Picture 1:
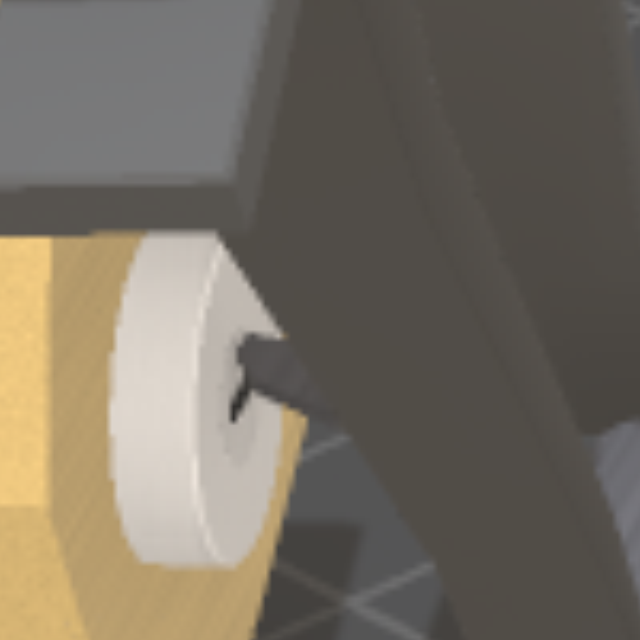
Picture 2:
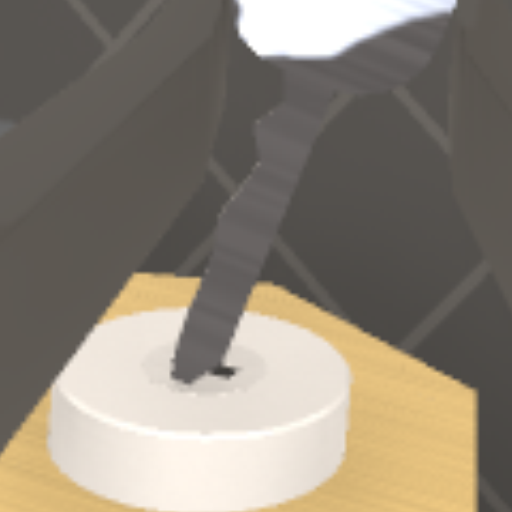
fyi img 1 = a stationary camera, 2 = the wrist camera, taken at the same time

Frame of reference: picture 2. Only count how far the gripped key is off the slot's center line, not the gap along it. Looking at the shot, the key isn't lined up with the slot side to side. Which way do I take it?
Right
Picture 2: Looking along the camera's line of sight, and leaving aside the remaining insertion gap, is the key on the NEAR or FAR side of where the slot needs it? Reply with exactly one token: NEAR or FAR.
NEAR
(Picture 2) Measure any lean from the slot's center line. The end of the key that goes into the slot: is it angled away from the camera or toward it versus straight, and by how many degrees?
Toward the camera, 11°
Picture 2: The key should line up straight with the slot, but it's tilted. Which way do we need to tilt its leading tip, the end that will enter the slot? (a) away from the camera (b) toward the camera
a
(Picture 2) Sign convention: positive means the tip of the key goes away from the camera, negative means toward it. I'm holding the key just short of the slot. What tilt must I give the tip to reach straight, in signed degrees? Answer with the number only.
11
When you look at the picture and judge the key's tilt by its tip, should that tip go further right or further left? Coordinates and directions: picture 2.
The tip should go further right.
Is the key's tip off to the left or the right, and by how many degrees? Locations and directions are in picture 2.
The left, 18°
